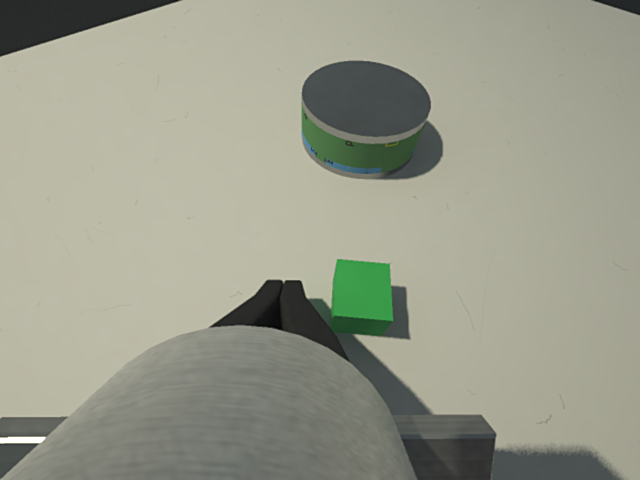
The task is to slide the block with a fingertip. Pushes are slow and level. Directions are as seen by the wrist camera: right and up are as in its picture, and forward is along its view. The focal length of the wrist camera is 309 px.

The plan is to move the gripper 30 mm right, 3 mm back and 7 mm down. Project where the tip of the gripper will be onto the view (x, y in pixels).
[346, 314]

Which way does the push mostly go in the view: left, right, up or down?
right

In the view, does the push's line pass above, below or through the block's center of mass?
Below it

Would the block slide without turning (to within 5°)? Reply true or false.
false
